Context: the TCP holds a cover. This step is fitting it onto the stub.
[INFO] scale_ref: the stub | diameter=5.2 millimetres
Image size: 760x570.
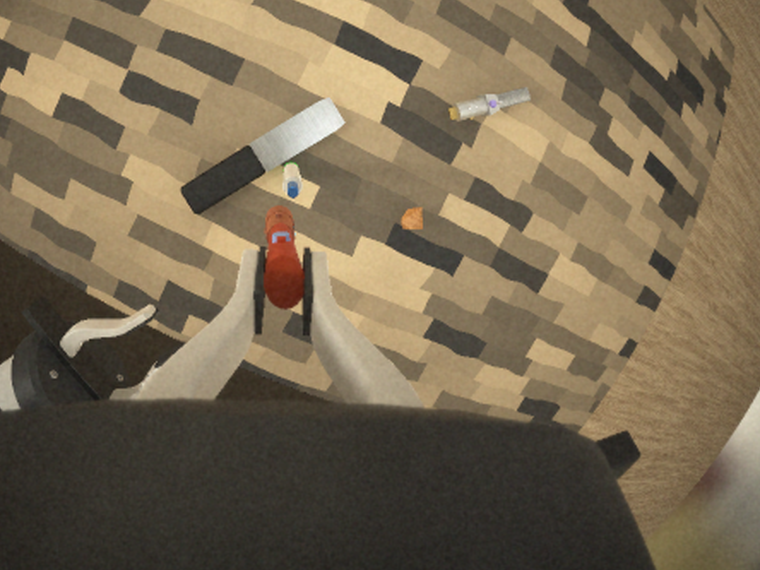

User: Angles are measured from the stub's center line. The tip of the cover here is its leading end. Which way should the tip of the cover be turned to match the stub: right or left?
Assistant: Right

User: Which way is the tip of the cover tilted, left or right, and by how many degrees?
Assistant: Left, 2.4 degrees

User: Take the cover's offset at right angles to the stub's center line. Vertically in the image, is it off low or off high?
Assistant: Low

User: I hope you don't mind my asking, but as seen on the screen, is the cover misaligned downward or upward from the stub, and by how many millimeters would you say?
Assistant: Downward, 5.1 mm

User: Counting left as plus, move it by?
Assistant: -5.4 mm

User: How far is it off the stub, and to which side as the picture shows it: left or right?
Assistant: 5.4 mm to the left

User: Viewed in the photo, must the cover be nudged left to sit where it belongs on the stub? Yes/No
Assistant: No

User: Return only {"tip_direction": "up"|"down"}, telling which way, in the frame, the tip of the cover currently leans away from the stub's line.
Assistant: {"tip_direction": "up"}

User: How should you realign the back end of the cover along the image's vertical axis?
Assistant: Tilt it up
